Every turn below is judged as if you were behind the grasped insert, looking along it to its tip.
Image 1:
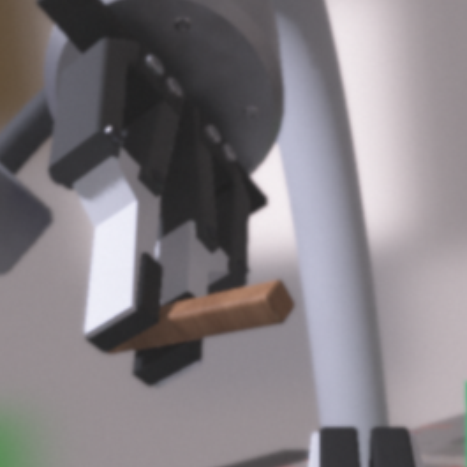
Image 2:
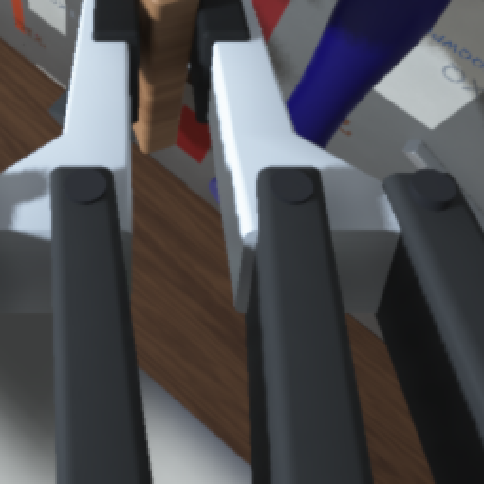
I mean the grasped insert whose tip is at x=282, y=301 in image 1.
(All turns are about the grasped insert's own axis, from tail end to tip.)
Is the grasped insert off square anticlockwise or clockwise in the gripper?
Anticlockwise
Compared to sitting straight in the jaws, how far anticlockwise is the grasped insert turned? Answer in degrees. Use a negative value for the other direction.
+18
